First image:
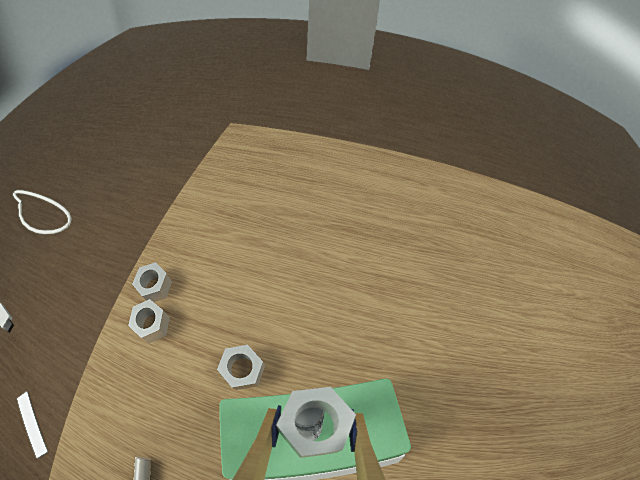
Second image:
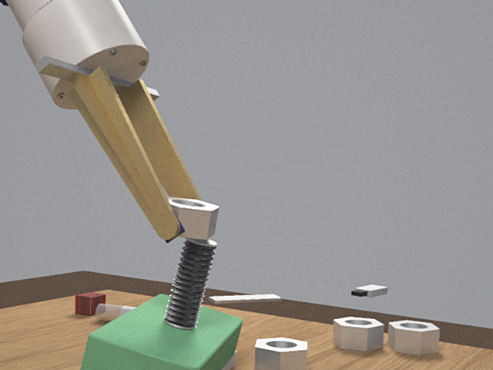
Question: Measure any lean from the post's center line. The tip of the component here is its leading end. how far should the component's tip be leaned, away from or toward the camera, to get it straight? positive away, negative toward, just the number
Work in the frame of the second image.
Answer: -2°

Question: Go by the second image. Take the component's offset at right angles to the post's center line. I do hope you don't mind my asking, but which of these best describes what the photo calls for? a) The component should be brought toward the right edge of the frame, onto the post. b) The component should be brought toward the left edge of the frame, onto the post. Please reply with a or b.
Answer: a

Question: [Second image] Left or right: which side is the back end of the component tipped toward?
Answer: Left
